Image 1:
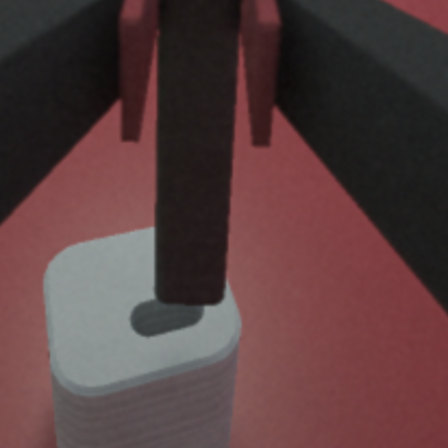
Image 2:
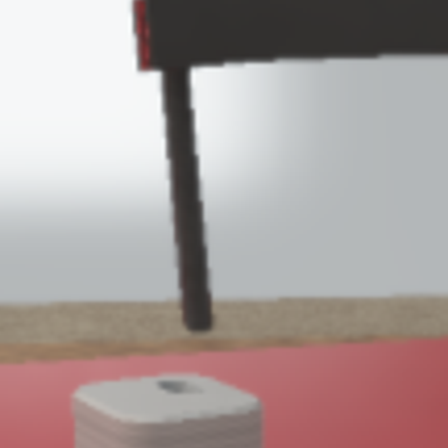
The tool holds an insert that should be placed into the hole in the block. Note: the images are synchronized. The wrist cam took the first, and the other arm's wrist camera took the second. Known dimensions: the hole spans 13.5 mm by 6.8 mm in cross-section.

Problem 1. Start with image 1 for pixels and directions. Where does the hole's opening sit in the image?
(167, 313)

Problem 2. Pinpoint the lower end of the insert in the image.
(189, 294)

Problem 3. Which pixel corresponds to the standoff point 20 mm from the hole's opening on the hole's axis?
(169, 232)

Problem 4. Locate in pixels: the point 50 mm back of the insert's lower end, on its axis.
(199, 22)

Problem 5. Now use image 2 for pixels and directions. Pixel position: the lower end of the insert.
(198, 328)

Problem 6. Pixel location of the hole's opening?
(180, 387)

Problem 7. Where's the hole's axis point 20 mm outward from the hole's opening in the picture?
(179, 283)

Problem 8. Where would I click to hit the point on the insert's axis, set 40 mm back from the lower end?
(178, 119)

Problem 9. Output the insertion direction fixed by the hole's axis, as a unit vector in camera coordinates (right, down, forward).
[0.00, 0.99, 0.17]

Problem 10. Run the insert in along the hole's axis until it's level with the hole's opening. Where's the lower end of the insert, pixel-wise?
(198, 382)

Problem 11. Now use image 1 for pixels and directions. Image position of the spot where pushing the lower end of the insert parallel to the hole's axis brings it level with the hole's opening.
(187, 337)

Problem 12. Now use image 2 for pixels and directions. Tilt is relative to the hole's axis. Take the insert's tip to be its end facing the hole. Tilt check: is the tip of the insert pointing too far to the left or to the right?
right

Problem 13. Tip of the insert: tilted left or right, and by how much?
Right by 4.9°

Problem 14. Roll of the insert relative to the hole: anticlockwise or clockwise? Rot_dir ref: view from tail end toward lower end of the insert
clockwise

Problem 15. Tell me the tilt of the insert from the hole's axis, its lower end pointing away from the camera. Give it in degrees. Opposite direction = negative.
+1.1

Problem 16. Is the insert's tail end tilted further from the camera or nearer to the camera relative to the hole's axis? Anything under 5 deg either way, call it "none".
none

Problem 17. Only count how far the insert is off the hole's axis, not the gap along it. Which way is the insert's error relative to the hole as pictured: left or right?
Right

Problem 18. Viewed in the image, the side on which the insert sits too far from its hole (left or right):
Right

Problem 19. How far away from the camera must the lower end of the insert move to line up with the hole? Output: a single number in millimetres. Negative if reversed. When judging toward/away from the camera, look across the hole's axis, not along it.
-4.3
